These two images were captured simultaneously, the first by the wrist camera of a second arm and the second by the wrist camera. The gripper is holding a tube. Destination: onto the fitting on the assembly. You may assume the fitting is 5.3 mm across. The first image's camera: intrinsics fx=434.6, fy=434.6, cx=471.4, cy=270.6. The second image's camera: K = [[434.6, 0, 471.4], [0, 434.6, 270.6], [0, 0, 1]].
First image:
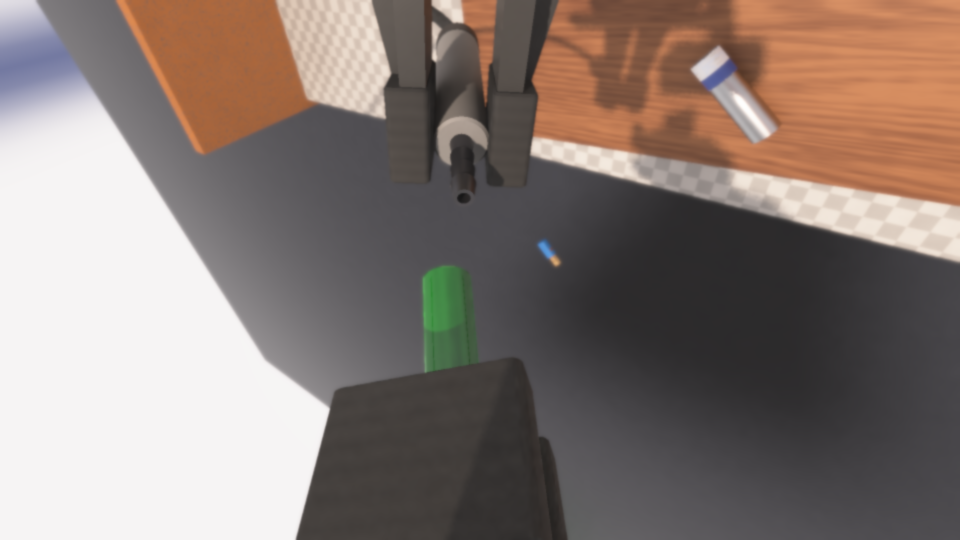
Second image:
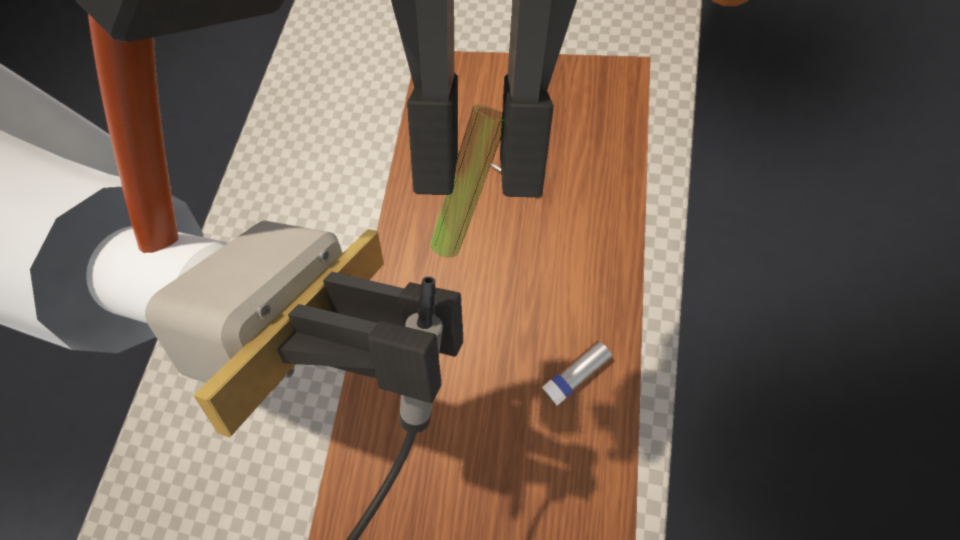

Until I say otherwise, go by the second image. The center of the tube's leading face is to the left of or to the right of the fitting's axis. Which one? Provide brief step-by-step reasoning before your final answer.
Leading end at [444, 248], fitting at [428, 280]
Gap along the axis ≈ 16.0 mm
Pushed straight on, it lands at [439, 291]
Its miss has a component of 11.7 px to the right
Scale that way ≈ 3.25 px/mm
Offset = 11.7 / 3.25 = 3.6 mm
=> right

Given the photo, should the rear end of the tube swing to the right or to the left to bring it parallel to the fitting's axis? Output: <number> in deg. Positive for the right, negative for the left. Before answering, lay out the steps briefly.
Leading end at [444, 248]
30 mm back along its center line: [477, 151]
If it were straight, that would be at [456, 146]
The difference has a component of 20.9 px to the right
At about 4.15 px/mm, that's 20.9 / 4.15 = 5.0 mm
Its rear end leans asin(5.0 / 30) = 10° that way, so its leading end points to the left
=> -10

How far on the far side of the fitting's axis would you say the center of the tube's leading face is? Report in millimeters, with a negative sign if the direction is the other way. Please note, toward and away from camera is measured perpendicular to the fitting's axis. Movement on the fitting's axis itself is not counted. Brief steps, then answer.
The second image: leading end at [444, 248], fitting at [428, 280]
The first image: leading end at [446, 277], fitting at [463, 198]
Let g be the gap along the axis, d the offset away from the second image's camera, and s the offset to the right in the second image
s ≈ 3.6 mm
In the second image it looks 9.4 mm out along the axis: 0.78 g + 0.63 d - 0.01 s = 9.4
In the first image it looks -3.6 mm across the axis (right is positive): 0.96 d + 0.27 s = -3.6
Solving: g = 15.9 mm, d = -4.8 mm
=> -4.8
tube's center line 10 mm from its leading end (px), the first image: [449, 330]
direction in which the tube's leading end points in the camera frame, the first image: [-0.08, -0.84, 0.54]
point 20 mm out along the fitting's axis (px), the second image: [434, 226]
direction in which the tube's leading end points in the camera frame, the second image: [-0.30, 0.75, 0.59]
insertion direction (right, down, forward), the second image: [-0.14, 0.79, 0.60]
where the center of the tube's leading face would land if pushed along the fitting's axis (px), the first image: [446, 217]
